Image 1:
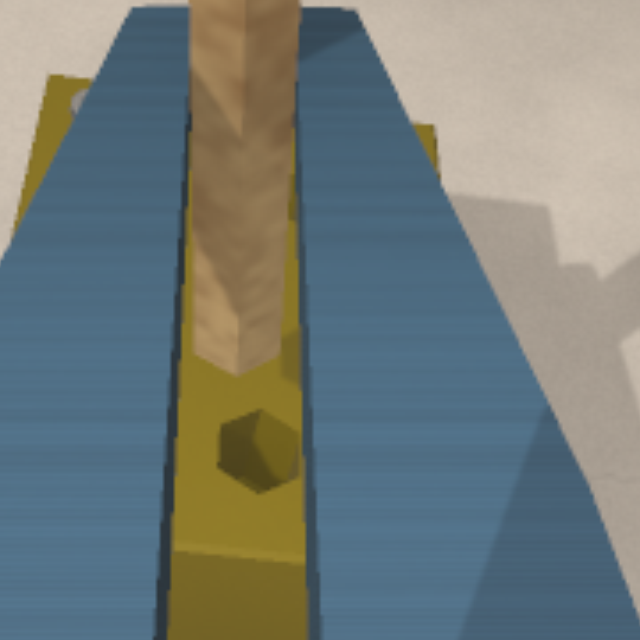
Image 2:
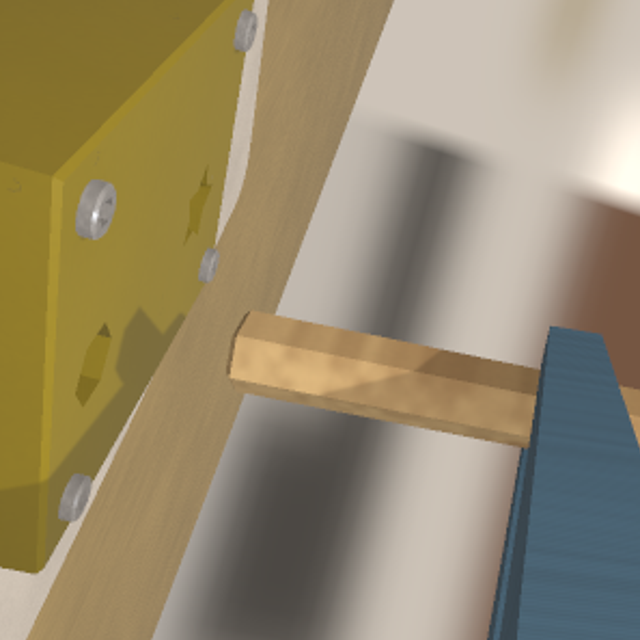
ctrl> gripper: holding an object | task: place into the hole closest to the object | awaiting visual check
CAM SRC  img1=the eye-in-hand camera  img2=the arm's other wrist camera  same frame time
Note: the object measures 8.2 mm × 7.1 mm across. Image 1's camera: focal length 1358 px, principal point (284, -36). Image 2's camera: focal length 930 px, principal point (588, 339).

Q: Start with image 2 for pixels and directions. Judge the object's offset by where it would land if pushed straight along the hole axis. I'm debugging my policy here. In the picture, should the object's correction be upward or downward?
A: Downward

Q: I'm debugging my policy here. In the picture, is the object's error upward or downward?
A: Upward

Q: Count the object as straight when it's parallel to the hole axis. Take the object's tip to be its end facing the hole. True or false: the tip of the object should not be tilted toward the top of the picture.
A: False

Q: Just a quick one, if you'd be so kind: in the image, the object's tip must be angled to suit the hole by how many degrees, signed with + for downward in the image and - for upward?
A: -3°

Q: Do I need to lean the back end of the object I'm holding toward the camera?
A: No.

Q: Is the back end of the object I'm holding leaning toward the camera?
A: Yes.

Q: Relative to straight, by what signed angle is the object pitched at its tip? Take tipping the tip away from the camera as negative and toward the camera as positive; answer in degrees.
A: -8°
